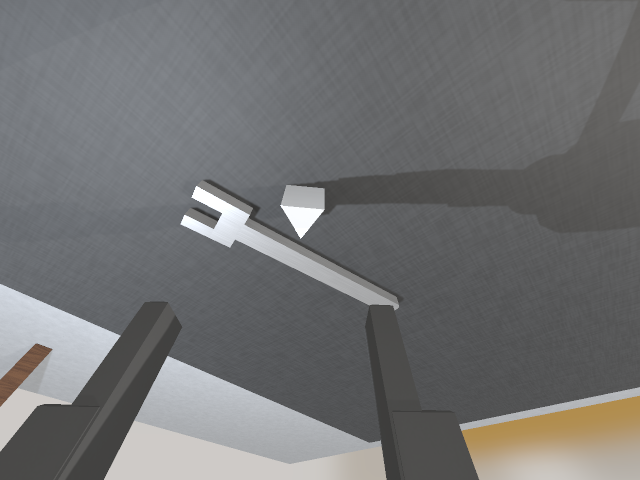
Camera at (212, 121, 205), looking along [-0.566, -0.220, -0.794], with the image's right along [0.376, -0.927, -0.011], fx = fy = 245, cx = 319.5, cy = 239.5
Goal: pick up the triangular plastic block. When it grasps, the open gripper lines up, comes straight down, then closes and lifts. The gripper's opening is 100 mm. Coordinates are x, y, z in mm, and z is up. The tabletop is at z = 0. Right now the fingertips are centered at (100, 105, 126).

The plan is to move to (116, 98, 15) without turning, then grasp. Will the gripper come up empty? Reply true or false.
false

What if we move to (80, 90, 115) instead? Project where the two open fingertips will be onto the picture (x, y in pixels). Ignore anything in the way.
(208, 321) and (368, 324)

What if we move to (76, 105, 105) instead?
(190, 306) and (344, 309)
